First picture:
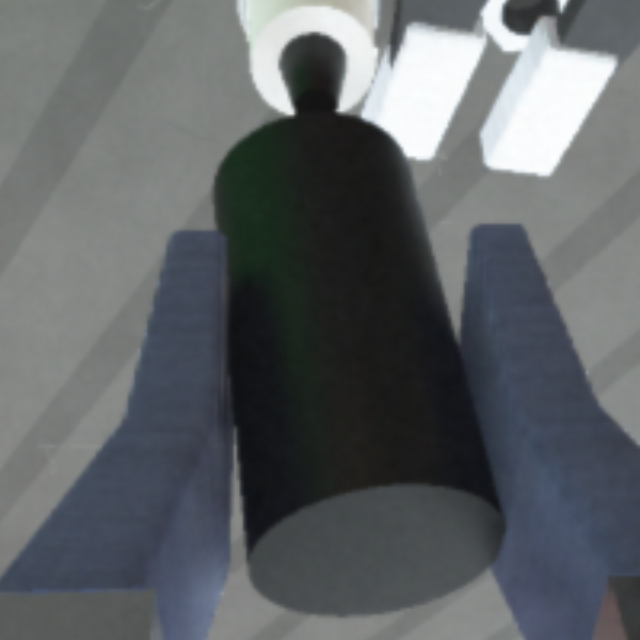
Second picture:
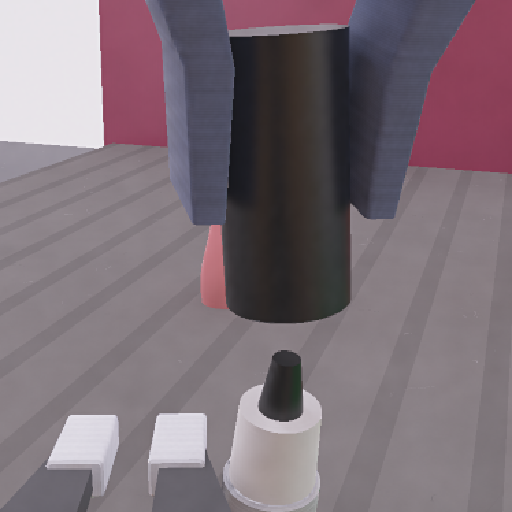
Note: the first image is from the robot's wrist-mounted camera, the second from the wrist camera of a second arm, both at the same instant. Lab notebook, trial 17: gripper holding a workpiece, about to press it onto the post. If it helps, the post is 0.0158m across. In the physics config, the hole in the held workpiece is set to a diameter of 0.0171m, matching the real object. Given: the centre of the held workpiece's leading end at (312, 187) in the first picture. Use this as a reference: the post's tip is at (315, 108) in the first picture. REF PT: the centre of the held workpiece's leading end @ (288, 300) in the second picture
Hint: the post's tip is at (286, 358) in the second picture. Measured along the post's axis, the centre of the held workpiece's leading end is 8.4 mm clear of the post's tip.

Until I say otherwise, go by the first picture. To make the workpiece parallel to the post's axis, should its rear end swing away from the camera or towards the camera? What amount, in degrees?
towards, 10°
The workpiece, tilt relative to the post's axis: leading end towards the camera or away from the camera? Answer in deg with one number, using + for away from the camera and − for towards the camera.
-10
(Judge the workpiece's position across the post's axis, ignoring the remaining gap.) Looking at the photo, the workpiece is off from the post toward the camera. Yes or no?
No
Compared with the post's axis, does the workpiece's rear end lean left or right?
right
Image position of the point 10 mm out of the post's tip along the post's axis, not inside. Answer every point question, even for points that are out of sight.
(319, 157)
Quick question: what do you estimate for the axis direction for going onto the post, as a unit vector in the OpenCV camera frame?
[-0.04, -0.61, 0.79]
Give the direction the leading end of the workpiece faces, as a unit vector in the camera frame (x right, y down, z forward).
[-0.13, -0.74, 0.66]
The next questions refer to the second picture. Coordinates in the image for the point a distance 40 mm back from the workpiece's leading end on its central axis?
(278, 46)
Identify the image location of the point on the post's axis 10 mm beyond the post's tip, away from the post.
(293, 306)
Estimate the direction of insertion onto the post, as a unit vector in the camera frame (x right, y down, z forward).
[-0.07, 0.86, 0.51]
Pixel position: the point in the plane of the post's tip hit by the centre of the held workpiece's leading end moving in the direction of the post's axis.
(282, 343)
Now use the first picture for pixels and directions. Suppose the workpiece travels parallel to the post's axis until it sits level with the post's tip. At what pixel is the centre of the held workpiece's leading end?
(310, 145)
